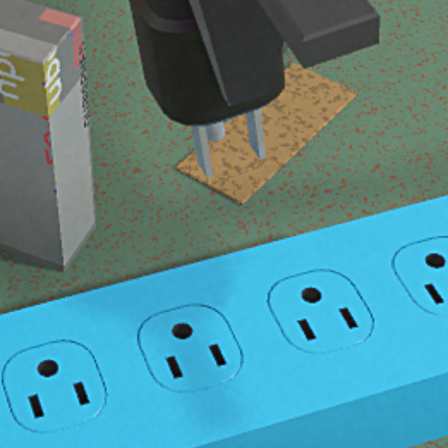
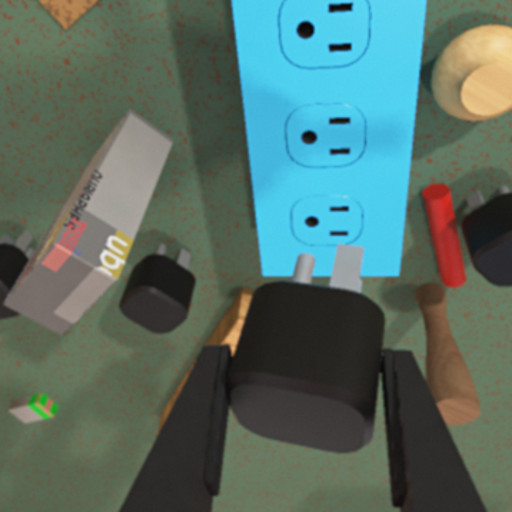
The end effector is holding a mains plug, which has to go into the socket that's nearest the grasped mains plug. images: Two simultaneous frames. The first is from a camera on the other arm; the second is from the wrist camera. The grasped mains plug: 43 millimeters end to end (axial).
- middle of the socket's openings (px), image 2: (325, 136)

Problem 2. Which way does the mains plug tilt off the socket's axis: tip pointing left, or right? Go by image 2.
right
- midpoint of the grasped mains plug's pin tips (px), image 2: (329, 260)
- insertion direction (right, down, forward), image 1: [0.04, 0.65, 0.76]
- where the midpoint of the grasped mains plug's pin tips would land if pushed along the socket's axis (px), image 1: (213, 342)
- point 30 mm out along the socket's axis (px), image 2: (326, 184)
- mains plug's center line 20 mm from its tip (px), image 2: (316, 326)

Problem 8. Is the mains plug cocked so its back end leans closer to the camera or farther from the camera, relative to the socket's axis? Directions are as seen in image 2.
farther

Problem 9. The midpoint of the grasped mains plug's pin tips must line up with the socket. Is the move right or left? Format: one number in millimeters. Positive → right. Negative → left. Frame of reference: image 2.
-1

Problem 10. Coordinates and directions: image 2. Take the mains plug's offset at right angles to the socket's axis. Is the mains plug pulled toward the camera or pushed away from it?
pulled
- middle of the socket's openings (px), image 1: (189, 346)
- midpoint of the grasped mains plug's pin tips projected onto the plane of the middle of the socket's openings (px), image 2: (326, 120)
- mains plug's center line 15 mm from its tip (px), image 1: (215, 95)
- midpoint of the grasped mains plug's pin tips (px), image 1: (224, 149)
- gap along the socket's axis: 73 mm
